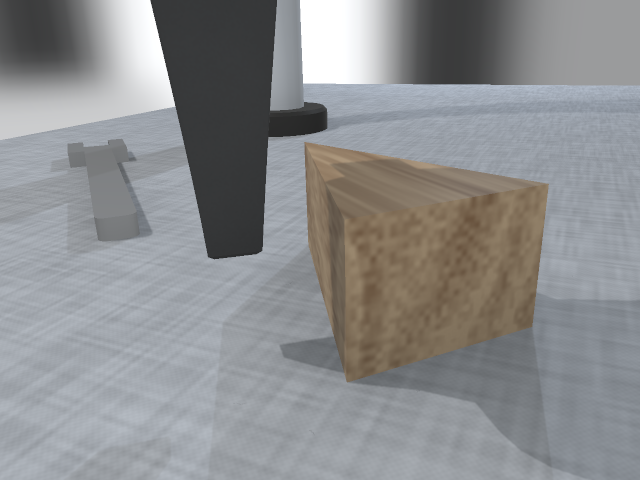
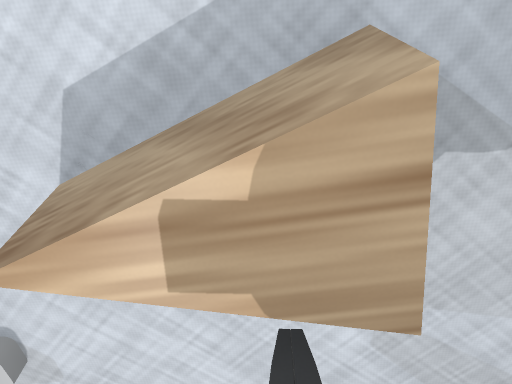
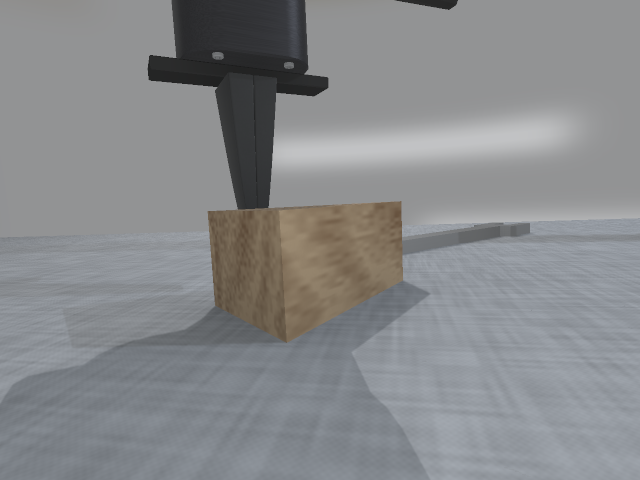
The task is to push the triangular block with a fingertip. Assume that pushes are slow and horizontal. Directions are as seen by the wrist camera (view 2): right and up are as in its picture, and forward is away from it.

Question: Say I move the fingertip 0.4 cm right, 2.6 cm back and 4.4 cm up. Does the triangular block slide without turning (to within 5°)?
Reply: No
